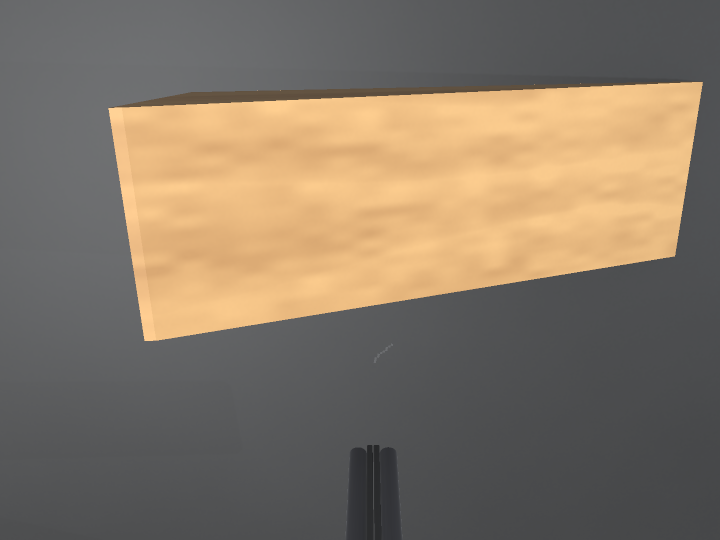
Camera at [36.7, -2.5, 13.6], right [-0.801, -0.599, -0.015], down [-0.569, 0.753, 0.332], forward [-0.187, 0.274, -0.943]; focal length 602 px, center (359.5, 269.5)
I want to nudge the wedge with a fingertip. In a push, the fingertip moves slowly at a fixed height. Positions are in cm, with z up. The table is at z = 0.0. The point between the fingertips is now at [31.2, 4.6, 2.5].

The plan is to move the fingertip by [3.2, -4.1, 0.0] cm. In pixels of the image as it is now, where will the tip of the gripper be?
[369, 259]

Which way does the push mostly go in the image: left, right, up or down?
up

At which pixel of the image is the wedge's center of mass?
[369, 190]

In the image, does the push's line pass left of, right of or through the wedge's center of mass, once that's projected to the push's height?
Through it

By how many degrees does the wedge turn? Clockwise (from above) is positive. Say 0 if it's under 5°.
0

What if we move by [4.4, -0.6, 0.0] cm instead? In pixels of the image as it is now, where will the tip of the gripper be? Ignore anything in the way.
[220, 354]

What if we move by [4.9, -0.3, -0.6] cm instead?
[201, 343]

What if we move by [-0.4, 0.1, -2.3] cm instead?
[384, 434]

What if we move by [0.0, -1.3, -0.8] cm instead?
[408, 422]

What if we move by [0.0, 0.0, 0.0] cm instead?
[372, 484]
